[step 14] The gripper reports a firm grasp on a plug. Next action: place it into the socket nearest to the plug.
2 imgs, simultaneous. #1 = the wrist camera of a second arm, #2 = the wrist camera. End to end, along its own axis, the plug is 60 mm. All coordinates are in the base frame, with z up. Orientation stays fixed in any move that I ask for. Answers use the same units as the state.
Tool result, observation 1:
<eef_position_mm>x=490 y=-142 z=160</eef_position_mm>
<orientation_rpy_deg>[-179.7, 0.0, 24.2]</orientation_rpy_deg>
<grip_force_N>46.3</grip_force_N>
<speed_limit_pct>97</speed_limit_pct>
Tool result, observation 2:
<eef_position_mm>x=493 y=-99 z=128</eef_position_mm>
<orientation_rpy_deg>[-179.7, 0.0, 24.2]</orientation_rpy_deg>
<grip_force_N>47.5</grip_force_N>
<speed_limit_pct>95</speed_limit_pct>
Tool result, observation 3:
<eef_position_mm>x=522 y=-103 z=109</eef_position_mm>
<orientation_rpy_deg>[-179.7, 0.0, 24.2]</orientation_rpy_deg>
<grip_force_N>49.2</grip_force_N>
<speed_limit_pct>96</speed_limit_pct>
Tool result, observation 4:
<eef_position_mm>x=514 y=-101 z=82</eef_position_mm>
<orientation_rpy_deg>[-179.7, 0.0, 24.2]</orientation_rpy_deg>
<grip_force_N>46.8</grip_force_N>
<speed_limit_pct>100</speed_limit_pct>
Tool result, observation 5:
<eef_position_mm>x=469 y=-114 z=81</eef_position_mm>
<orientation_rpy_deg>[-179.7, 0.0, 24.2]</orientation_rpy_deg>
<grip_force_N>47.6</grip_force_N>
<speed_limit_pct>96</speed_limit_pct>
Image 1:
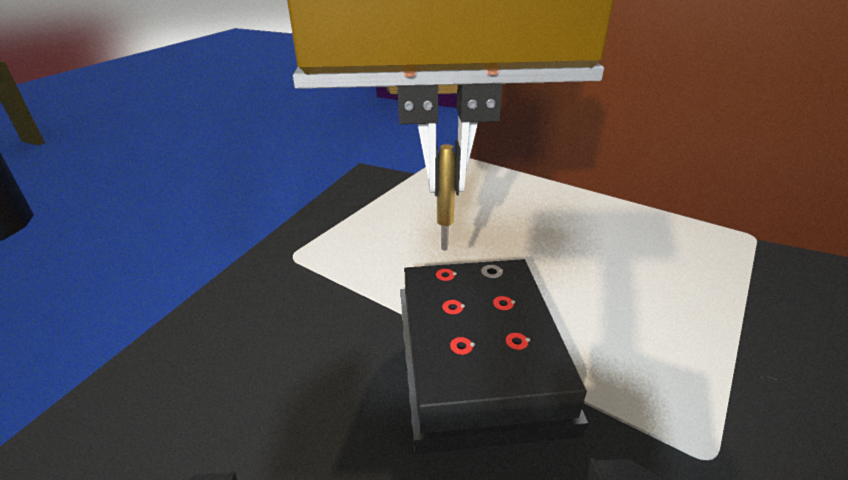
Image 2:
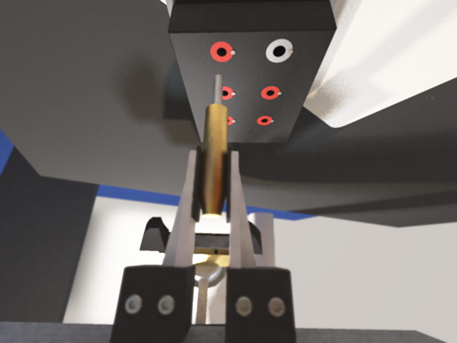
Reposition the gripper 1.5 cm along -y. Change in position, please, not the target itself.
x=0 y=-15 z=0
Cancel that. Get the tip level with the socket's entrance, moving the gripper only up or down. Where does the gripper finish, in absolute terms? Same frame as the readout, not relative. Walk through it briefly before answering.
Now at x=469 y=-114 z=81
Move by x=0 y=0 z=-17
x: 469 + 0 = 469
y: -114 + 0 = -114
z: 81 - 17 = 64
Answer: x=469 y=-114 z=64
